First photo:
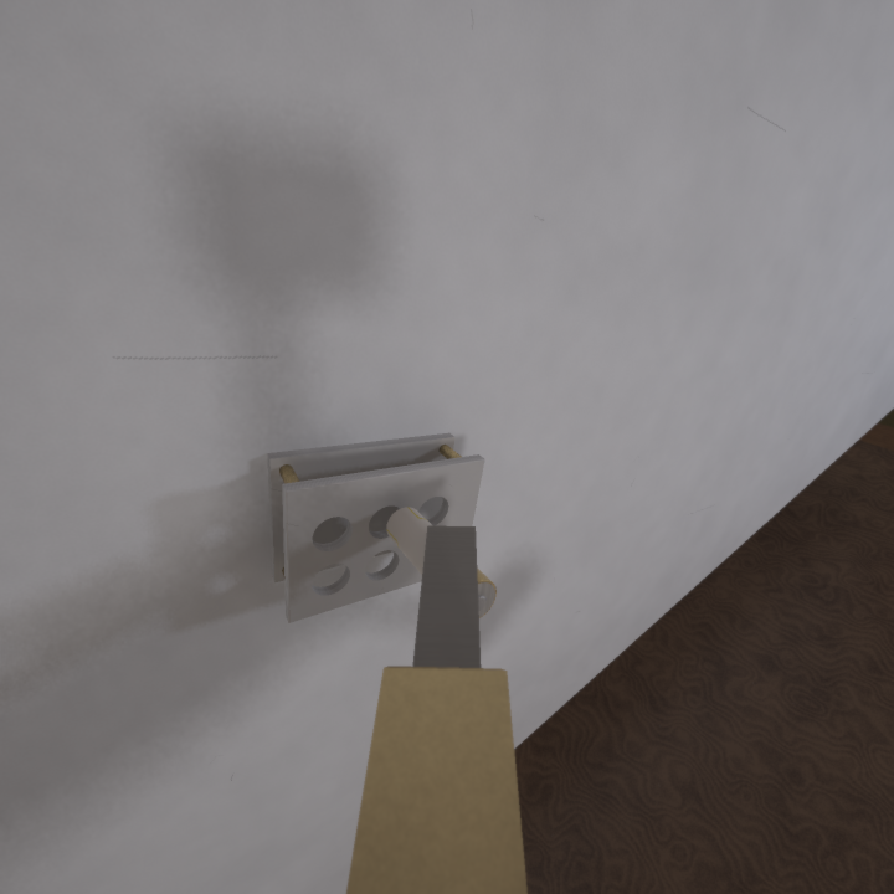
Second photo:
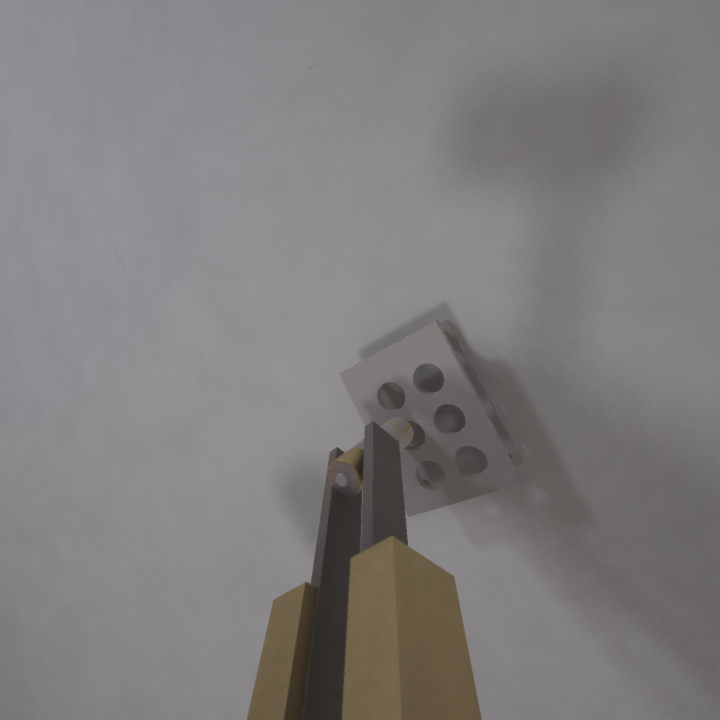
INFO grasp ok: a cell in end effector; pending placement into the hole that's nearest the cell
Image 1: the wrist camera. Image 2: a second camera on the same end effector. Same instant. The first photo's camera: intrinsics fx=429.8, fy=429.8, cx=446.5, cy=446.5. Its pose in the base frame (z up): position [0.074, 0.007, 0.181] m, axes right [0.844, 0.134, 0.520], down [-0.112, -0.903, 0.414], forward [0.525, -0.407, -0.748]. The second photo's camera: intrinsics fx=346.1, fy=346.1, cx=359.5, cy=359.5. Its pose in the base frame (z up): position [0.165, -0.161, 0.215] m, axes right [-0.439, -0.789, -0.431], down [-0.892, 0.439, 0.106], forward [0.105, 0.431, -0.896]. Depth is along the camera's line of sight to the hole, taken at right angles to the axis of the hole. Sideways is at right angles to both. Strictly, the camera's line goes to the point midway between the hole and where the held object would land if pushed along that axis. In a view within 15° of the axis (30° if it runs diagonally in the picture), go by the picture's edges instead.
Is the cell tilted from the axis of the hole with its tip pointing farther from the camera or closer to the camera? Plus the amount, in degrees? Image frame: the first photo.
6 degrees farther
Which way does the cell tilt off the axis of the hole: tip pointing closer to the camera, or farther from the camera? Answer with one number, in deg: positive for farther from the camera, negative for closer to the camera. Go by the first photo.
6
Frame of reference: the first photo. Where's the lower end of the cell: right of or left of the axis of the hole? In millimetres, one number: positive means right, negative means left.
4.8
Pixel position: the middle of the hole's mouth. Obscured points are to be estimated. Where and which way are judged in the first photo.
(386, 522)
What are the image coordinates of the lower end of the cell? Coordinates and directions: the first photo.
(403, 523)
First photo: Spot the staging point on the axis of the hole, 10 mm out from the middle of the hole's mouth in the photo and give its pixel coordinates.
(397, 537)
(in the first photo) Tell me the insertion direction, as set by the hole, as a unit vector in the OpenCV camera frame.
[-0.52, -0.41, 0.75]
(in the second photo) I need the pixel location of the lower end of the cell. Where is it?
(399, 431)
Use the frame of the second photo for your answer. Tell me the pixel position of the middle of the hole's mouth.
(410, 435)
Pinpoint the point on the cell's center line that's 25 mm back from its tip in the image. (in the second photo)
(375, 451)
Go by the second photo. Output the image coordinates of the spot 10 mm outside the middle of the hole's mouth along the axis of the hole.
(403, 442)
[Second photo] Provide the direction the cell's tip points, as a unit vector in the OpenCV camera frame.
[0.51, -0.17, 0.85]
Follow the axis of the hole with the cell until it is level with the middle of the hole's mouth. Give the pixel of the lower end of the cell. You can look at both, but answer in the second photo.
(403, 428)
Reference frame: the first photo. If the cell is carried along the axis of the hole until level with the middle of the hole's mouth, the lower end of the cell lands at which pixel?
(397, 516)
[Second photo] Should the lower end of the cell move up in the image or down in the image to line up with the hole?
down
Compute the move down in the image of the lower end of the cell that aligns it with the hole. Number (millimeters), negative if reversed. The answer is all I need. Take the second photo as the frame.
3.3
